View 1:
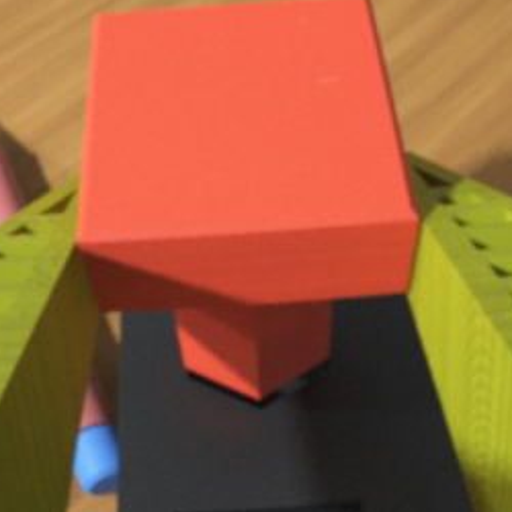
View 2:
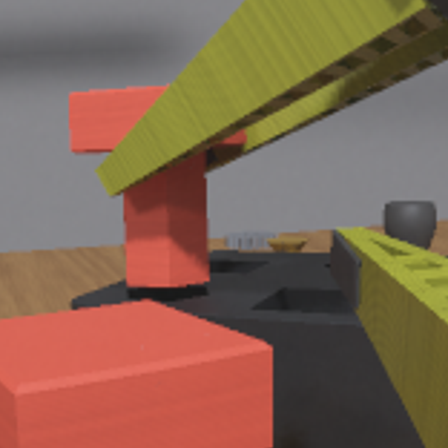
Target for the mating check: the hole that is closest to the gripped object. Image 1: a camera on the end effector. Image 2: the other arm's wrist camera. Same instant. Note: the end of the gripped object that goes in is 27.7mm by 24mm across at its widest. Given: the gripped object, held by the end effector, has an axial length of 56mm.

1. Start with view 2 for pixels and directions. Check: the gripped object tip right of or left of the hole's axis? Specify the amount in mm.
left, 0.1 mm
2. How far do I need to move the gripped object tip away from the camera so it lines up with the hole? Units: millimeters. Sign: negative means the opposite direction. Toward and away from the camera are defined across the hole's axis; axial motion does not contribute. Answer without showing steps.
0.1
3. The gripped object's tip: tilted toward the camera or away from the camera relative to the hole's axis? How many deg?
toward, 0.1 deg
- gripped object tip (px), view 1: x=254, y=326
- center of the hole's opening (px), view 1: x=256, y=338
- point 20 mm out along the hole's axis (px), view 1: x=251, y=277
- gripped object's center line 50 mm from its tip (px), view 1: x=241, y=134
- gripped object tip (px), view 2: x=166, y=279
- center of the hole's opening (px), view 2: x=167, y=292
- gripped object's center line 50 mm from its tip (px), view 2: x=160, y=111
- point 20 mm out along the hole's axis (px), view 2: x=165, y=226
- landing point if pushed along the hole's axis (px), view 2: x=167, y=292
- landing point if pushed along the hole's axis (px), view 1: x=255, y=338
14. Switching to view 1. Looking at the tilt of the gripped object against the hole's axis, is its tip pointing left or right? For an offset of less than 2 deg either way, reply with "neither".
neither
